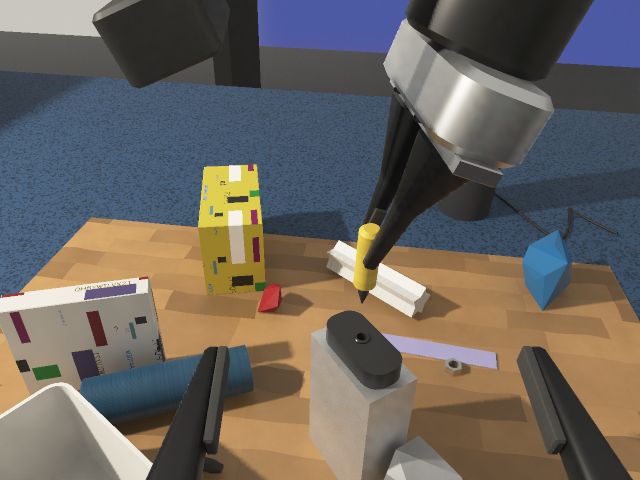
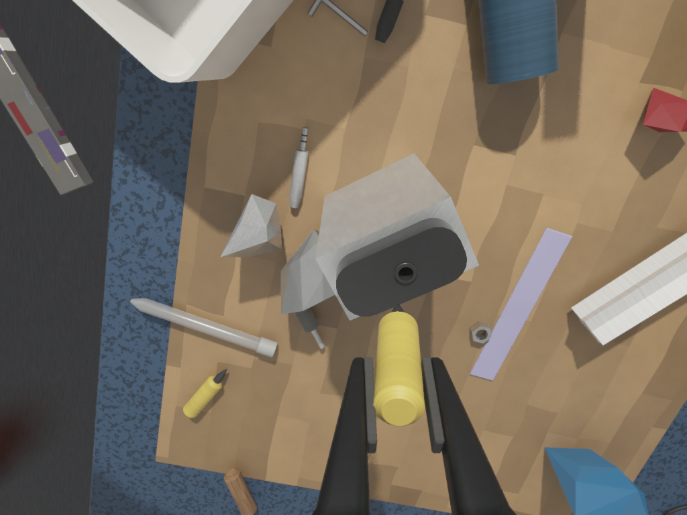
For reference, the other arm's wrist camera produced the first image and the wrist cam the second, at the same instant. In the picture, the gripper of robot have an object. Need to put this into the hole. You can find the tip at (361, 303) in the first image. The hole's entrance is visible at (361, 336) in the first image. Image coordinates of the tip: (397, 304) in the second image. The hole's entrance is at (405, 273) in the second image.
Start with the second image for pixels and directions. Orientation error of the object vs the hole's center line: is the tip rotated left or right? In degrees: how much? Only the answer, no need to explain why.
Right, 6°
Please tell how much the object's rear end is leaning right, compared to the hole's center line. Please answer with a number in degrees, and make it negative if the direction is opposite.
-6
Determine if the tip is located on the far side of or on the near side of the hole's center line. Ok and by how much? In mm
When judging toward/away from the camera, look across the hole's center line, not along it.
Near side, 5.0 mm
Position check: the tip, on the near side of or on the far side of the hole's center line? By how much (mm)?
Near side, 5.0 mm
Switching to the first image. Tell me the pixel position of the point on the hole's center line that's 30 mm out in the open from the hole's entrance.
(365, 297)
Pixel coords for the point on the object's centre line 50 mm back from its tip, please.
(371, 231)
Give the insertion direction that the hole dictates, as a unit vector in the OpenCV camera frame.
[-0.02, 0.83, 0.55]
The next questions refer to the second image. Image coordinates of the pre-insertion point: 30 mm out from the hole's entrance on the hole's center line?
(417, 310)
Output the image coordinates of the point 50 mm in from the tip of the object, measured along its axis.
(398, 407)
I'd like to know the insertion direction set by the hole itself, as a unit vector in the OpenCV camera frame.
[0.00, -0.38, 0.93]
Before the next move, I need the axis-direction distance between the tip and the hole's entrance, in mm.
31.9 mm
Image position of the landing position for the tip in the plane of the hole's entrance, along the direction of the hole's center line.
(389, 266)
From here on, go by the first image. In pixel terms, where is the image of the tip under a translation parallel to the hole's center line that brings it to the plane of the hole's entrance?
(358, 345)
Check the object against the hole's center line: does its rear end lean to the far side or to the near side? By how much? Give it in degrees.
Near side, 6°
